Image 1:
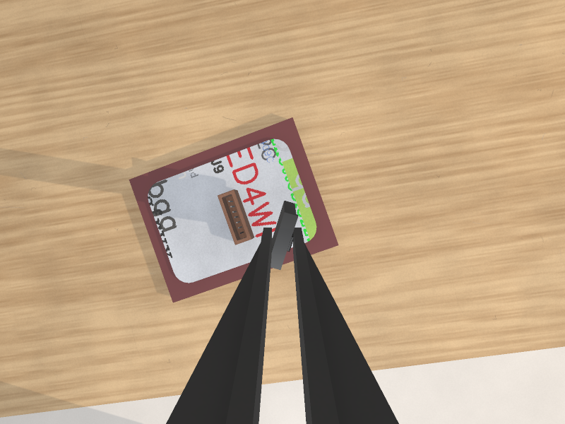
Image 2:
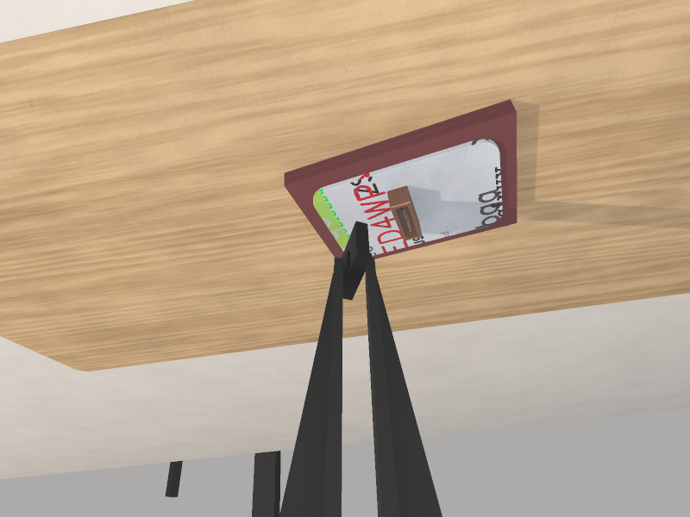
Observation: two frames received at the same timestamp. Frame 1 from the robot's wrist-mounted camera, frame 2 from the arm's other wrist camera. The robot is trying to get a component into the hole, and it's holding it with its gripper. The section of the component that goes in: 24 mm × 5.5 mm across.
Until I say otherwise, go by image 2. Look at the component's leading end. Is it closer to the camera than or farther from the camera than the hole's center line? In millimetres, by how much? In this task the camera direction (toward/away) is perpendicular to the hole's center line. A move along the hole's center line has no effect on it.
7.3 mm closer

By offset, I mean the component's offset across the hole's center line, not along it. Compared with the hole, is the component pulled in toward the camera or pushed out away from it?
Pulled in

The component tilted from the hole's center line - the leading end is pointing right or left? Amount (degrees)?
1.4° right

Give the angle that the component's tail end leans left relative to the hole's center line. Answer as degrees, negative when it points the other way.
+1.4

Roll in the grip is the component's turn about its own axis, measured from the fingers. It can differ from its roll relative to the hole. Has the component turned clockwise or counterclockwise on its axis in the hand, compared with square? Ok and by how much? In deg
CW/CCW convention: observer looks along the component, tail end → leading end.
16.7° clockwise

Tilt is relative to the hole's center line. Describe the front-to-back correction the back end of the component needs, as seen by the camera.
Leaning away from the camera

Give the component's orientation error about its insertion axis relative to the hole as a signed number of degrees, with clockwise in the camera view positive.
37.1°
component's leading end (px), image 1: [282, 224]
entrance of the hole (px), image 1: [234, 217]
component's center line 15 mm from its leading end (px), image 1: [282, 235]
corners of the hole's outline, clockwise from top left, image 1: [221, 197], [231, 193], [247, 237], [237, 240]
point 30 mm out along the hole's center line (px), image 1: [219, 219]
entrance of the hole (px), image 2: [407, 223]
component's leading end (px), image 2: [353, 243]
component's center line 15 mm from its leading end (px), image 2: [354, 265]
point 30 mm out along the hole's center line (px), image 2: [417, 277]
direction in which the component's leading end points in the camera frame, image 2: [0.00, -0.65, 0.76]
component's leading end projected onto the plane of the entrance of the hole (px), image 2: [351, 222]
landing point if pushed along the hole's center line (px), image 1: [284, 223]

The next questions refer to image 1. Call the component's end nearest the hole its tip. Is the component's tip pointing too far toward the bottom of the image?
No

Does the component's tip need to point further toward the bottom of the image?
Yes
